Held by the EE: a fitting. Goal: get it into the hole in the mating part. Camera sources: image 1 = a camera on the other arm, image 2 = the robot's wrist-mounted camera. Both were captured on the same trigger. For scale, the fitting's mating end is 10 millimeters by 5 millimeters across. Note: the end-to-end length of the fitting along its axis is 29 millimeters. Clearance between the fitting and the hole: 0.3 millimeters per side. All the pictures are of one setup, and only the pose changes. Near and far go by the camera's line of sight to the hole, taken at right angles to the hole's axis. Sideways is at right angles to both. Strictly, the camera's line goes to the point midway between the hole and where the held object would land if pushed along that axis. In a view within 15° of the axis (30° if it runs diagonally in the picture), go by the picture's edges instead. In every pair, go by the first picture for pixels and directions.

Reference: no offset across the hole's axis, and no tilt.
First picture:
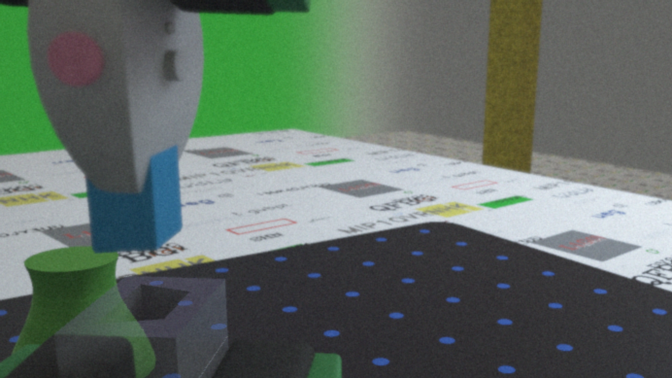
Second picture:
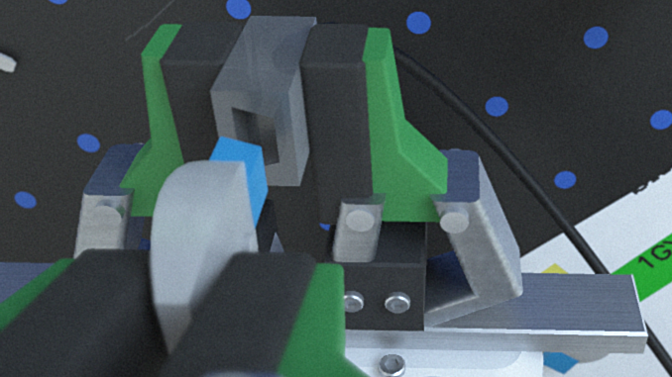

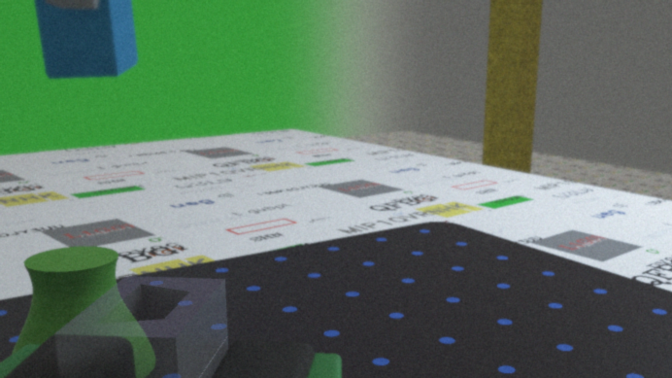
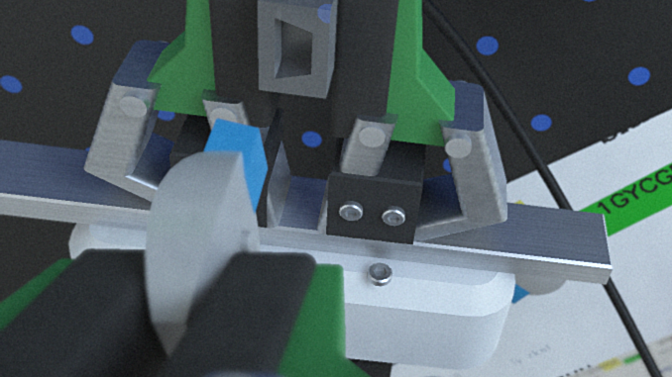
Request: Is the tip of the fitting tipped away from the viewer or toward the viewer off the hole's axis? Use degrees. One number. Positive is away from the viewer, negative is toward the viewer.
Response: 5

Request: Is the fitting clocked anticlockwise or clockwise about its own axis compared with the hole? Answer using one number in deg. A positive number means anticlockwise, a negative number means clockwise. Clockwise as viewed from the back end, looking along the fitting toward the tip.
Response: 7

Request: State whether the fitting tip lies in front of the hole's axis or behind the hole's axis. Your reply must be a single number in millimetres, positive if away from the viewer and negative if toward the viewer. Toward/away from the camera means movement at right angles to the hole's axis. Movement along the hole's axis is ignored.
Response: -0.2
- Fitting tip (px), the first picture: (98, 69)
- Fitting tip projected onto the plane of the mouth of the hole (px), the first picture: (119, 307)
